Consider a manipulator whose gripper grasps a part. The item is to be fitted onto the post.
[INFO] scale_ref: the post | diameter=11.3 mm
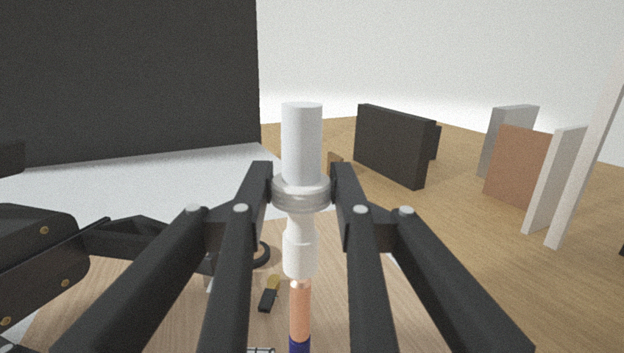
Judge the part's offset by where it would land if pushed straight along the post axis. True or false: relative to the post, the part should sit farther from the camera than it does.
True

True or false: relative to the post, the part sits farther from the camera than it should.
False

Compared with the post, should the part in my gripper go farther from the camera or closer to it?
It should go farther from the camera.
